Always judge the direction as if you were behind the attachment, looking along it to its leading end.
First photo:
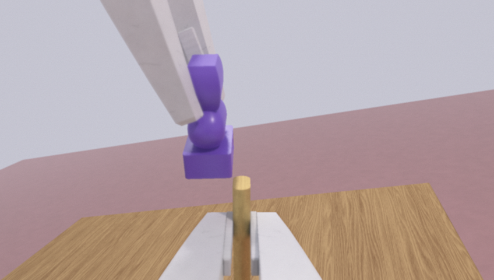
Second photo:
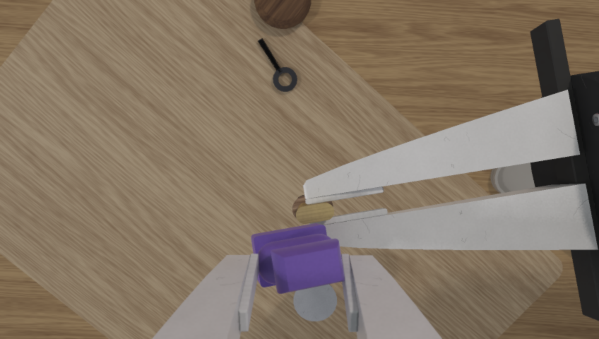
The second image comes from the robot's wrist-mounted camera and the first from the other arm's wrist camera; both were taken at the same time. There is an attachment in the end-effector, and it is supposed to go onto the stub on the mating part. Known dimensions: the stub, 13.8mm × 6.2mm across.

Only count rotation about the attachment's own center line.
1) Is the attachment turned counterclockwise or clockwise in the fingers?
counterclockwise
